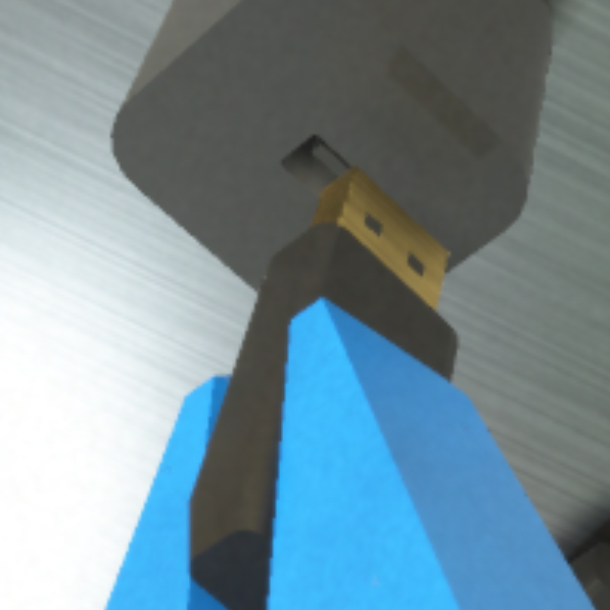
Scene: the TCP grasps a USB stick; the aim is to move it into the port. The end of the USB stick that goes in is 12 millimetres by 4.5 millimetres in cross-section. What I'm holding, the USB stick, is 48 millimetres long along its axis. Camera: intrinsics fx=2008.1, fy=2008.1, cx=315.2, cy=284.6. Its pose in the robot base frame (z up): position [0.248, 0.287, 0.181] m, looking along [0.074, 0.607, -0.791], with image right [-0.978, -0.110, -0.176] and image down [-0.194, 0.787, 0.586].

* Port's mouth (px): (345, 192)
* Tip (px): (385, 221)
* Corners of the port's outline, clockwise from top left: (278, 162), (315, 132), (411, 221), (374, 249)
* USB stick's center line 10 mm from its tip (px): (368, 287)
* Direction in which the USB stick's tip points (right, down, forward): [0.17, -0.58, 0.80]
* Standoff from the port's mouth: 0.0067 m
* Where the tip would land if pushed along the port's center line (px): (396, 180)
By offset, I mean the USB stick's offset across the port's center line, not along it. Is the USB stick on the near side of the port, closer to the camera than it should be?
Yes
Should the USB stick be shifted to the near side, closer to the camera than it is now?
No
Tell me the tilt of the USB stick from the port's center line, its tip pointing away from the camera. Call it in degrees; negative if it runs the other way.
0.5
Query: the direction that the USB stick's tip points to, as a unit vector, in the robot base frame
[0.00, 0.01, -1.00]
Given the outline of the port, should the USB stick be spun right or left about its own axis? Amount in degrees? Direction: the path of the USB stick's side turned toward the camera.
Left, 0.9 degrees
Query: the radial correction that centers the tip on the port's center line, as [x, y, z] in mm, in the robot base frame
[4.5, 2.4, 0.0]
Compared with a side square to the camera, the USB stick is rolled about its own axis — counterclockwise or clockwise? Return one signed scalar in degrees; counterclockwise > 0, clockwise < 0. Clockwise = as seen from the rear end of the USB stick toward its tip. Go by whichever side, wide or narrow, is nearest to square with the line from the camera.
-33.5
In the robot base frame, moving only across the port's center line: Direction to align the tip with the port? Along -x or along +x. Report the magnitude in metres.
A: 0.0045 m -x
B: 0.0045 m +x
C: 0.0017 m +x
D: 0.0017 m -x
B
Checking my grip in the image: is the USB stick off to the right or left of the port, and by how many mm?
Right, 4.2 mm
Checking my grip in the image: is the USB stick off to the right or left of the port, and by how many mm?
Right, 4.2 mm
